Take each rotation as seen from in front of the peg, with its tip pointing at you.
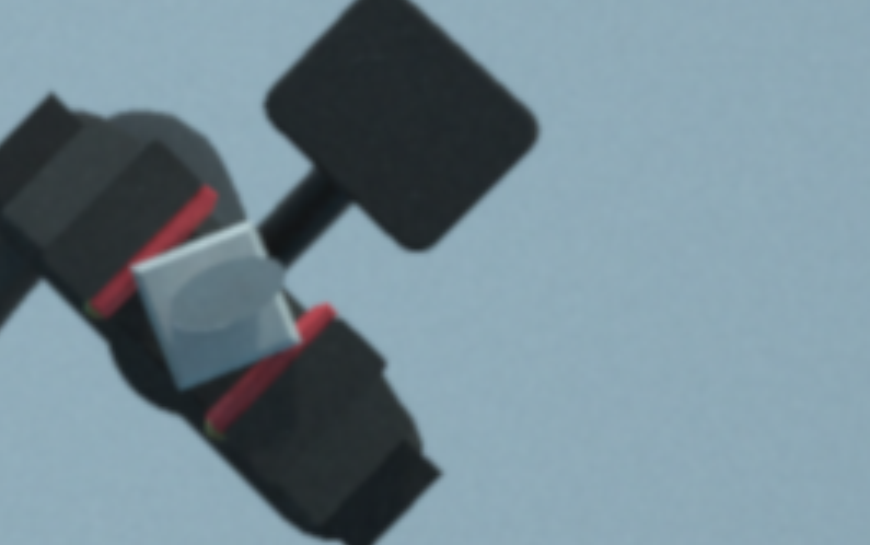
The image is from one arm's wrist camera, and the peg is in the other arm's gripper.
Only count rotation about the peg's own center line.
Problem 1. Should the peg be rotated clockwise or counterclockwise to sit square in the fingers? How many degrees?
counterclockwise, 24°
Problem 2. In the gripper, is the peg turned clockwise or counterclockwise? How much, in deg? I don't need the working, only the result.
clockwise, 24°
